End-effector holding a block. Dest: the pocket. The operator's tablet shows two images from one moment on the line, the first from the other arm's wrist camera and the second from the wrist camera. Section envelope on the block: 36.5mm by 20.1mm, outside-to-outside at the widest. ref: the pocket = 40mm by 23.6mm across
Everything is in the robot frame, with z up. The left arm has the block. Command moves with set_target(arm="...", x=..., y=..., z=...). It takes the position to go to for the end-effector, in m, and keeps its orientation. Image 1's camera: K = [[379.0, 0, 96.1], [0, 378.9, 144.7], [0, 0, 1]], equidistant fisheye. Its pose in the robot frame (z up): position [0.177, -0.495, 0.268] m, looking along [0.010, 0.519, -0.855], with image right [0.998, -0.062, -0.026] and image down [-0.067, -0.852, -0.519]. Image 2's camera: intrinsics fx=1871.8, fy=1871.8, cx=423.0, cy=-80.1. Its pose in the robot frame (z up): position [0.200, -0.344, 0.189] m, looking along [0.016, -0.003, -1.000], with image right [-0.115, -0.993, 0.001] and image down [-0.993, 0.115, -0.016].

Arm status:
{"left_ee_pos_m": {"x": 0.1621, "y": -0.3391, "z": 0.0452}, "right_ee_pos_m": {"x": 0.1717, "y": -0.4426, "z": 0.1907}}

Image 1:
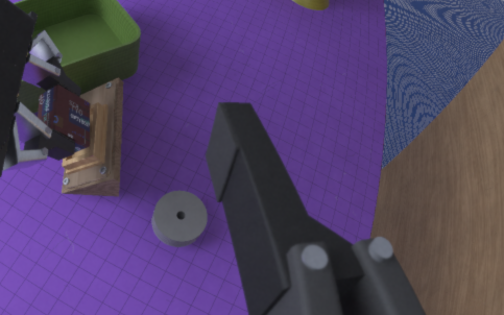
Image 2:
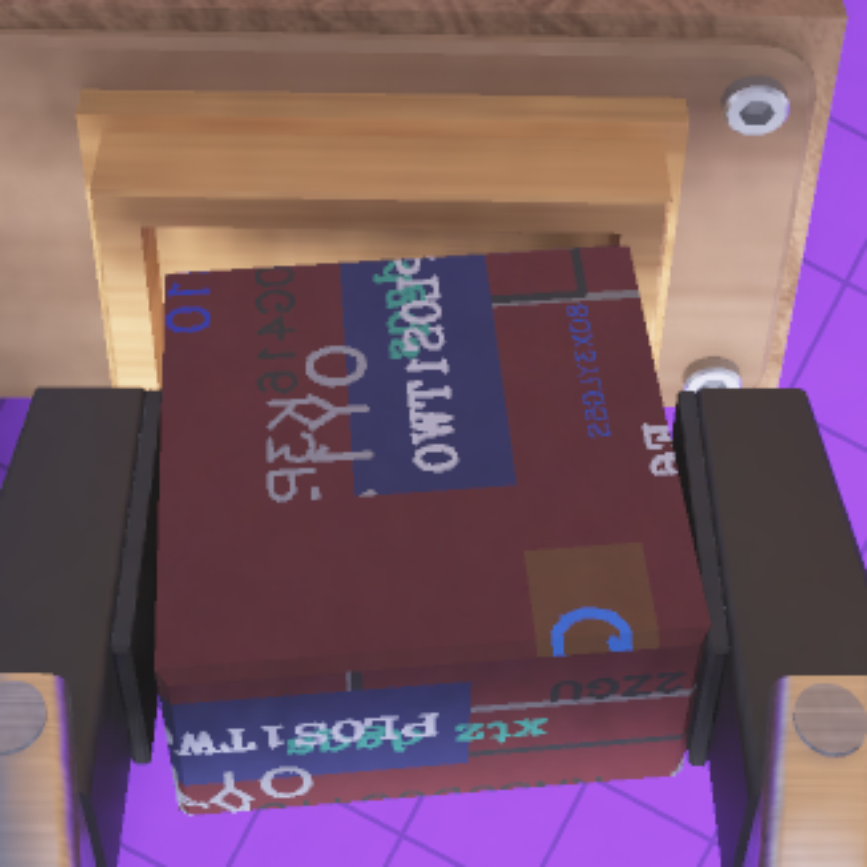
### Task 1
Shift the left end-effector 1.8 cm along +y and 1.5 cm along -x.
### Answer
set_target(arm="left", x=0.1471, y=-0.3211, z=0.0452)
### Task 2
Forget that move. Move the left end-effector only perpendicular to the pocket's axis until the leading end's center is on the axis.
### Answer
set_target(arm="left", x=0.1572, y=-0.3368, z=0.0413)
